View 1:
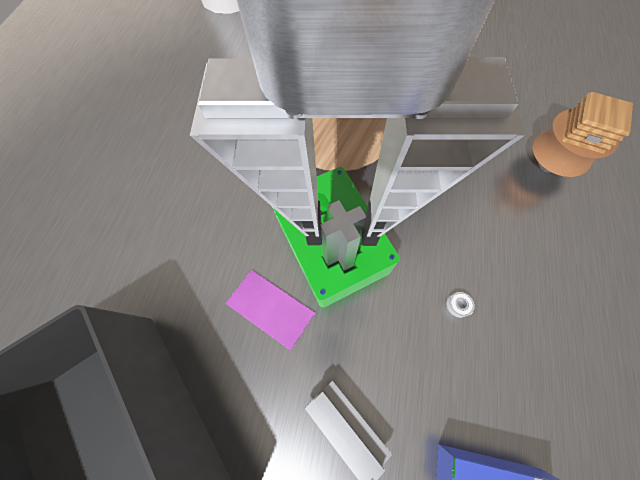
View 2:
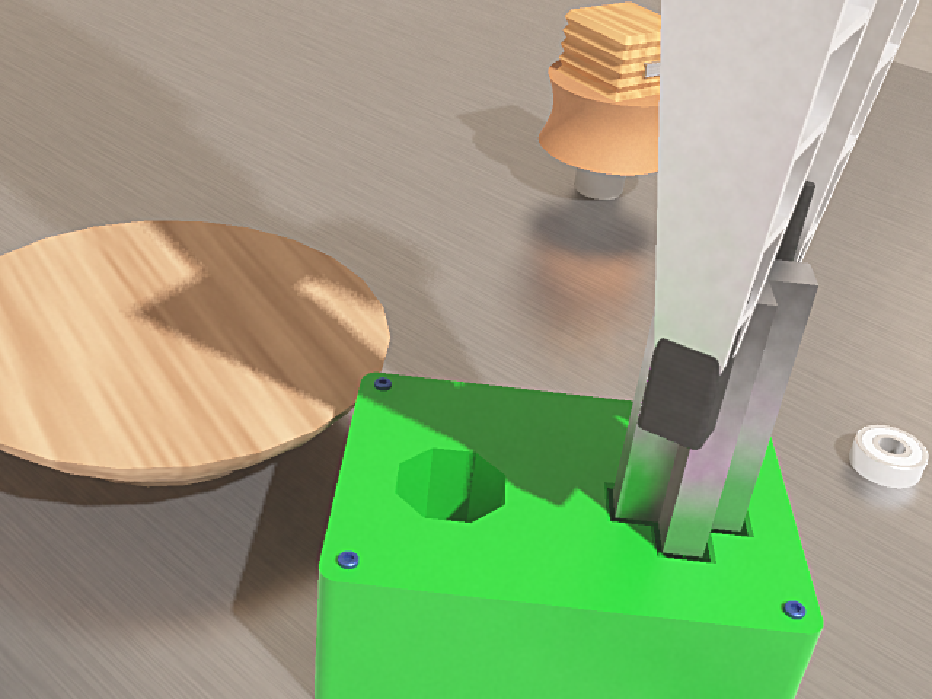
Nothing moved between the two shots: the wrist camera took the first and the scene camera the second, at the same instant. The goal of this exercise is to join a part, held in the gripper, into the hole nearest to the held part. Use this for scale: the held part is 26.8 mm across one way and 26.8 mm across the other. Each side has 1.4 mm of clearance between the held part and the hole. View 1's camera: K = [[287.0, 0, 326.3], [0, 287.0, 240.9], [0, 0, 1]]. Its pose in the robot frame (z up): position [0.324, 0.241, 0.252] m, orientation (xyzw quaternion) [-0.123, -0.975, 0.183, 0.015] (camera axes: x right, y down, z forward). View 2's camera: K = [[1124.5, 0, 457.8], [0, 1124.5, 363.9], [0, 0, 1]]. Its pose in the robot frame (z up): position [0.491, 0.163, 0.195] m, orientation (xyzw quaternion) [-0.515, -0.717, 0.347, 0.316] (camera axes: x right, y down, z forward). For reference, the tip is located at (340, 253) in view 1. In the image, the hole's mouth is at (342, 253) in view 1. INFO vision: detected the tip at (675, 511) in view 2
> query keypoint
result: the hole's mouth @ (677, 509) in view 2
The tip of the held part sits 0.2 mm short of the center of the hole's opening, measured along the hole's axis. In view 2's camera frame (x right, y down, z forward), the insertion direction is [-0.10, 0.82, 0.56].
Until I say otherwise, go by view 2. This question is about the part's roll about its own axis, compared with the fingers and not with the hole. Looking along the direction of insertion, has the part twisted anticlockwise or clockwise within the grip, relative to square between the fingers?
anticlockwise

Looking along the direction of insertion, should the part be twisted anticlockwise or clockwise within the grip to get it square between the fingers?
clockwise

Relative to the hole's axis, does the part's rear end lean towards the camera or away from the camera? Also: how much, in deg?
0°

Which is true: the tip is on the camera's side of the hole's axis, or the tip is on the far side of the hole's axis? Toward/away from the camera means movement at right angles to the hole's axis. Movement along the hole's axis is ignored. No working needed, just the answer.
camera's side
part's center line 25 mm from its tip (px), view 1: (341, 242)
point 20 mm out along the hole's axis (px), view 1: (342, 245)
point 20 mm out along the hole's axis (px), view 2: (697, 436)
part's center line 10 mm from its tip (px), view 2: (685, 475)
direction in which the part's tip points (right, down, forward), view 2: [-0.10, 0.82, 0.56]
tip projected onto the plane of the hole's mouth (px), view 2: (675, 512)
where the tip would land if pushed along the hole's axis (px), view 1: (340, 253)
